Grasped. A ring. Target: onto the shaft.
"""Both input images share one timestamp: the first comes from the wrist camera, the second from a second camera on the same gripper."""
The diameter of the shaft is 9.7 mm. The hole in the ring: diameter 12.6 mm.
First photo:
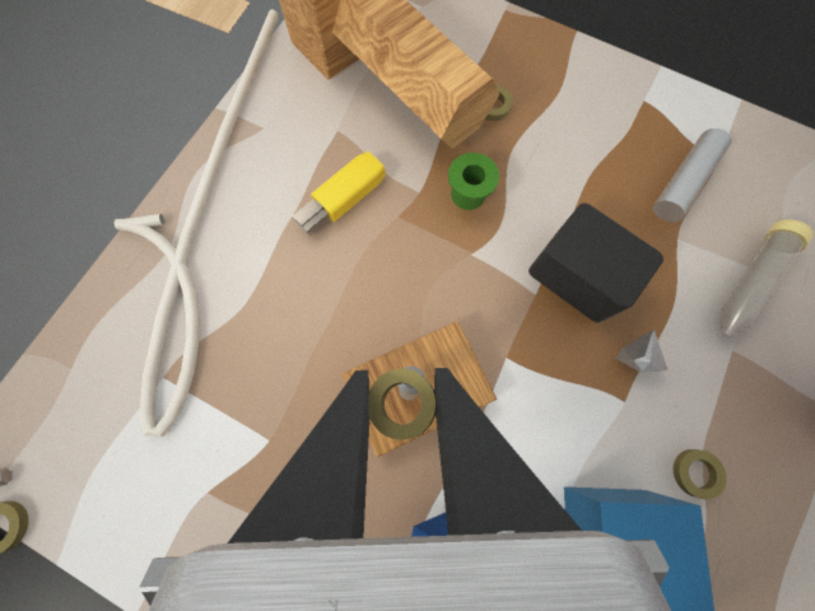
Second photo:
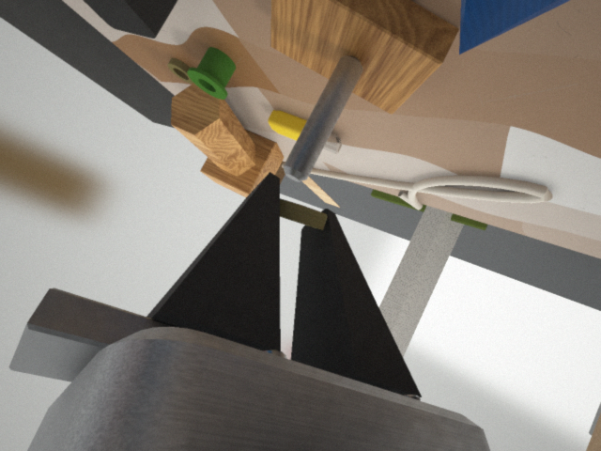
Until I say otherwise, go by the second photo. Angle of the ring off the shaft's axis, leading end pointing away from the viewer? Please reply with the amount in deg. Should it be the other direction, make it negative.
-4
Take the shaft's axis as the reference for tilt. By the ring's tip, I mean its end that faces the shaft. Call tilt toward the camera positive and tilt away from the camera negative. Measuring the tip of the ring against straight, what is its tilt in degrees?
+4°
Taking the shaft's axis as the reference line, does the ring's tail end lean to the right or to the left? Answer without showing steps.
right
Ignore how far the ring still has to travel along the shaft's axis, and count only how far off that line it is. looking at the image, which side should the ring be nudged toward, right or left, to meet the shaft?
left
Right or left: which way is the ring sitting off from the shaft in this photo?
right
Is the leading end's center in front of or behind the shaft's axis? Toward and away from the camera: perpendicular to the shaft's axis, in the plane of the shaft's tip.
in front
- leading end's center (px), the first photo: (404, 404)
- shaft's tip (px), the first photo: (411, 379)
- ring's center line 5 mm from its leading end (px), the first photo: (401, 403)
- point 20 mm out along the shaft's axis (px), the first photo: (412, 373)
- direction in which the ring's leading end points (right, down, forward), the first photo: [0.17, 0.25, 0.95]
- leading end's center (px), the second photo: (297, 205)
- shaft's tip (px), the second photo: (292, 177)
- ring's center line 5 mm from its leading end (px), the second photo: (292, 220)
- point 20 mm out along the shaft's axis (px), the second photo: (266, 227)
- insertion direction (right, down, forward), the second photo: [0.45, -0.89, 0.09]
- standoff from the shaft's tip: 9.0 mm
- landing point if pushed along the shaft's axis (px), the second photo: (309, 182)
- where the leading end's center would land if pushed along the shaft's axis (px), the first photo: (403, 405)
